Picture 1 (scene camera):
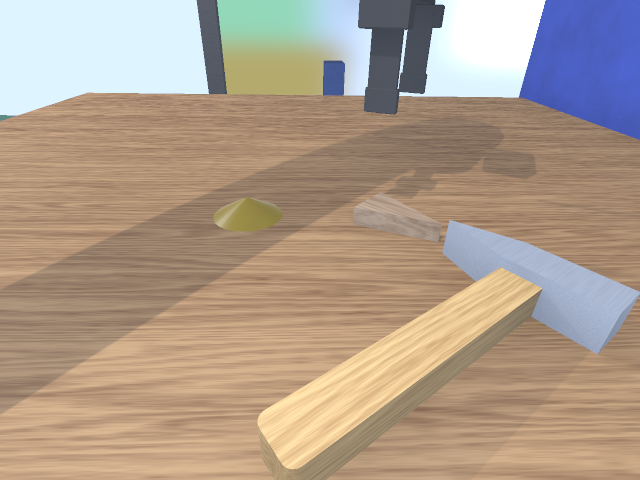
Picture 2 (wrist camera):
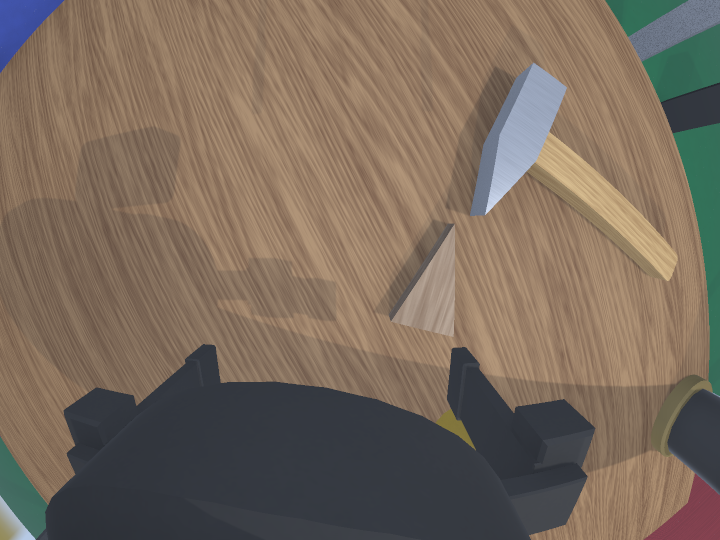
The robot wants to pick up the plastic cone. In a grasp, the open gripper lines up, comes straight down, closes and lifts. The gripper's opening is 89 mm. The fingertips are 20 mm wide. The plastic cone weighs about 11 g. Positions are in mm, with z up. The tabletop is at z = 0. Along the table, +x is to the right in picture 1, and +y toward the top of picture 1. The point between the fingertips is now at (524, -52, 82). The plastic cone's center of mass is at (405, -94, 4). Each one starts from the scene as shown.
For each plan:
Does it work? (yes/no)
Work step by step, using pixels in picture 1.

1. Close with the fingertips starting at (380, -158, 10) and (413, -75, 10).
Open fingertips: (190, 245) and (259, 194)
Their height above the table: 10 mm
Way in: clear.
The fingers overlap it by 5 mm from their tips.
They meet a corner or a slope.
That's too steep for friction to hold.
Answer: no

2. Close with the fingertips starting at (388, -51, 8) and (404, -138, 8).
Open fingertips: (236, 185) and (235, 233)
Their height above the table: 8 mm
Way in: clear.
The fingers overlap it by 7 mm from their tips.
They meet a corner or a slope.
That's too steep for friction to hold.
Answer: no
